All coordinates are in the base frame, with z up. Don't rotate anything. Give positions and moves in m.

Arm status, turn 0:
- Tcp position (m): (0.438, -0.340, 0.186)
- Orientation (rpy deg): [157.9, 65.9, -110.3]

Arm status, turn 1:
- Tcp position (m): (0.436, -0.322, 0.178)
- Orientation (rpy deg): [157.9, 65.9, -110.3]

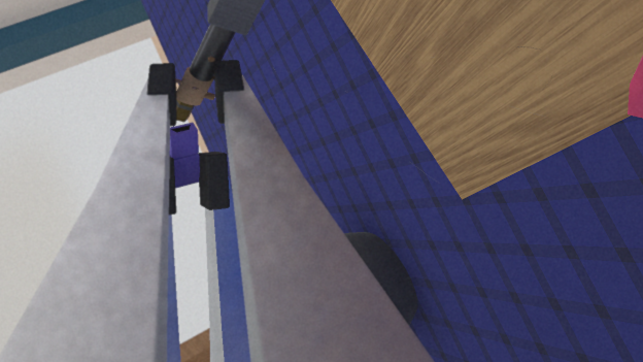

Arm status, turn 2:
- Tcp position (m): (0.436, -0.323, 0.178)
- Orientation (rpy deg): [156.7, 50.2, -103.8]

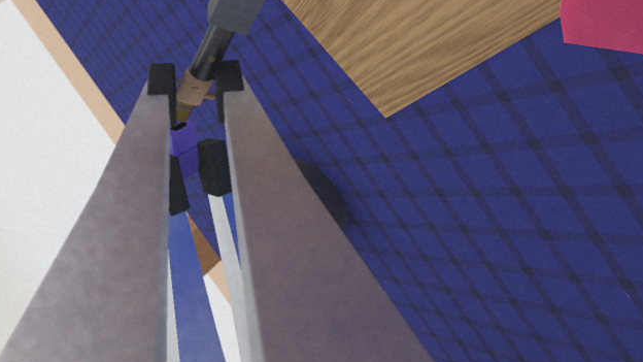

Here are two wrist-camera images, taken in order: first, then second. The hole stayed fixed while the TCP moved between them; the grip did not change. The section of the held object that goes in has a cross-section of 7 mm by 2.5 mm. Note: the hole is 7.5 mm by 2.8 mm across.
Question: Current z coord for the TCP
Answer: 0.178
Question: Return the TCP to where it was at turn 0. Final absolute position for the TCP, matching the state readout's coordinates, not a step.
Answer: (0.438, -0.340, 0.186)
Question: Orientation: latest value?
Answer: [156.7, 50.2, -103.8]
